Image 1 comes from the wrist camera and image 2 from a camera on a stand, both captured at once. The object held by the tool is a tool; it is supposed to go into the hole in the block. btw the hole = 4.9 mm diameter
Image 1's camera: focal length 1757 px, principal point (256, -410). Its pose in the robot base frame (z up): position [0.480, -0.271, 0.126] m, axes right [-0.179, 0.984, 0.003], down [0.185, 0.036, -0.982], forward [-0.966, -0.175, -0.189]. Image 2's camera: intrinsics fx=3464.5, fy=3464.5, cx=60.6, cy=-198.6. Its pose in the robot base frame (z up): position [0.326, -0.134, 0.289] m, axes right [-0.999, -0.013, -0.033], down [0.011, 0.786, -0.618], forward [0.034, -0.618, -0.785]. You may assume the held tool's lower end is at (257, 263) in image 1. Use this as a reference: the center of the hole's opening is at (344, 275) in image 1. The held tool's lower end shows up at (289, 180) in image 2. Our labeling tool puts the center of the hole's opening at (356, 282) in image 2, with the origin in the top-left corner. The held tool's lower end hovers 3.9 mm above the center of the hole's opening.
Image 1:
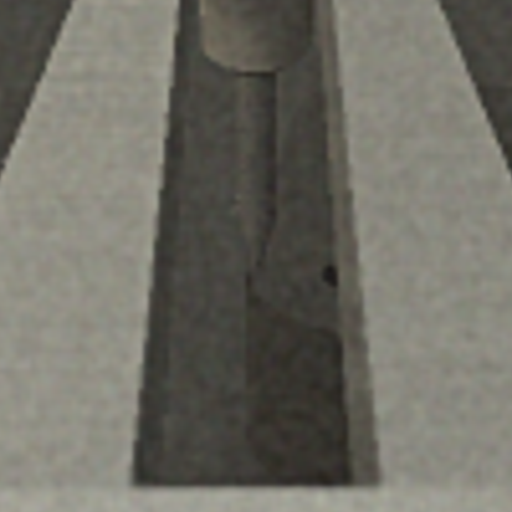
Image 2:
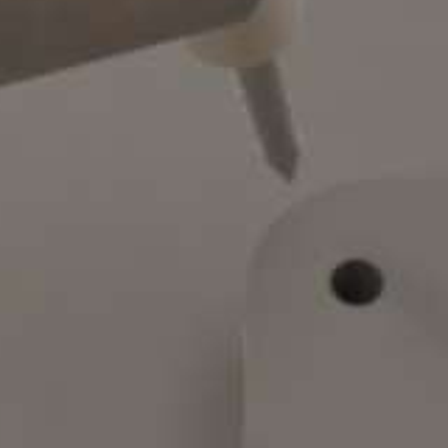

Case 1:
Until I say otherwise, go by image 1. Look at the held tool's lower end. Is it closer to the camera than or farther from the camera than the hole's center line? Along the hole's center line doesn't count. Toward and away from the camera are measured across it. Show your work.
Image 1: leading end at (257, 263), hole at (344, 275)
Image 2: leading end at (289, 180), hole at (356, 282)
Let g be the gap along the axis, d the offset away from image 1's camera, and s the offset to the right in image 1
s ≈ -9.1 mm
In image 1 it looks 0.8 mm out along the axis: 0.85 g + 0.53 d + 0.01 s = 0.8
In image 2 it looks -6.5 mm across the axis (right is positive): 0.97 d + 0.24 s = -6.5
Solving: g = 3.8 mm, d = -4.4 mm
Answer: closer
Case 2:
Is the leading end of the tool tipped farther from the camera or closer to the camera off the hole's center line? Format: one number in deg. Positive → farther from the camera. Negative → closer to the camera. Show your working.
If it were straight, the tool would be seen about 58° from end-on
It's seen about 48° from end-on
Its top leans 58 - 48 = 10° closer to the camera, so its leading end points farther from the camera
Answer: 10
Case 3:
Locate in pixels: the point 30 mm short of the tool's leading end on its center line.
(256, 17)
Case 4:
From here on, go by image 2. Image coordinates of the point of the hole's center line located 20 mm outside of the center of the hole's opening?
(364, 161)
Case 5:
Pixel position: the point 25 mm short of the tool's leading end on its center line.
(244, 30)
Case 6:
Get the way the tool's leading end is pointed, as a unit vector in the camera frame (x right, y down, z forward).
[0.20, 0.59, 0.78]
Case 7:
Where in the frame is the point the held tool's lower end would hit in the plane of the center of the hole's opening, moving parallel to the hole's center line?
(289, 203)
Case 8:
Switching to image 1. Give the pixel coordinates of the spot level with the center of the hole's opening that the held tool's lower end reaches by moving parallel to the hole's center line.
(257, 298)
